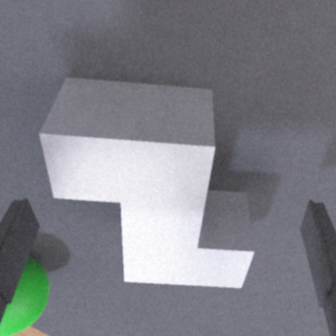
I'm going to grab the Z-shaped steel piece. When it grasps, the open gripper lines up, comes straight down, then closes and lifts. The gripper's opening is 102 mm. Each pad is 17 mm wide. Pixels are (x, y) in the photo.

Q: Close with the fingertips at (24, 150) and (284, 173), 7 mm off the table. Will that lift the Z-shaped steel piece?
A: Yes
